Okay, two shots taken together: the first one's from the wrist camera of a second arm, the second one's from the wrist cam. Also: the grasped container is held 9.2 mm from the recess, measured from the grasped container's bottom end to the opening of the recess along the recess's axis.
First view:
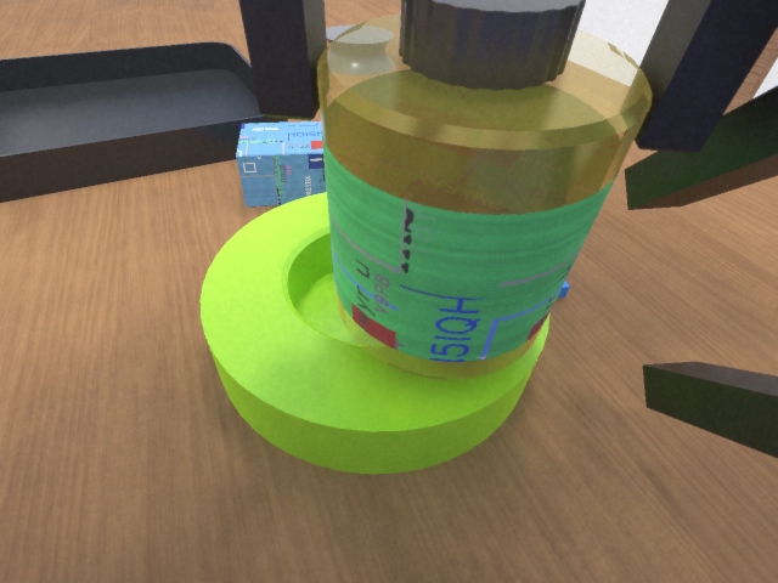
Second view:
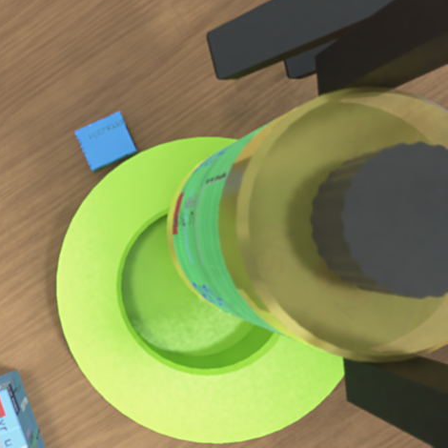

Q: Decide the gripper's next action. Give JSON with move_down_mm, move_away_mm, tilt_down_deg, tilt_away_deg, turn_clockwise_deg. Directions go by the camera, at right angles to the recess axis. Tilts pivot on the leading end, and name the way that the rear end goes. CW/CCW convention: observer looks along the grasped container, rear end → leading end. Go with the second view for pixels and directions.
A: {"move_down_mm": 24.2, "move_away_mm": -13.0, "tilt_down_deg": 0, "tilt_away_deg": -4, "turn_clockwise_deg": 0}
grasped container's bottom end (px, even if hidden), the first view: [437, 293]
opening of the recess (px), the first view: [378, 272]
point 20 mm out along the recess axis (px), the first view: [380, 227]
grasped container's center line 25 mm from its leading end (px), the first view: [448, 234]
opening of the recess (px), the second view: [204, 287]
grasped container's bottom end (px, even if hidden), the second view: [250, 230]
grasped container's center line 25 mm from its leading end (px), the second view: [282, 228]
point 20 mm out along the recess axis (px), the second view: [217, 292]
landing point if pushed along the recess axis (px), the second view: [242, 231]
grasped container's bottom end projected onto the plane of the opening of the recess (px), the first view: [434, 312]
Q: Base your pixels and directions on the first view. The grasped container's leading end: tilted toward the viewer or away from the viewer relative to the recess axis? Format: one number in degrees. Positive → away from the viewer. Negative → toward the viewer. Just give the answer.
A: 4
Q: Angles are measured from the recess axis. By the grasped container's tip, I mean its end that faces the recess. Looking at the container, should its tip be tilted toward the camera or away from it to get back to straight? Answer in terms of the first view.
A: toward
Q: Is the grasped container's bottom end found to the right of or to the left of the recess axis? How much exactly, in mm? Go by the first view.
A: 21.2 mm right
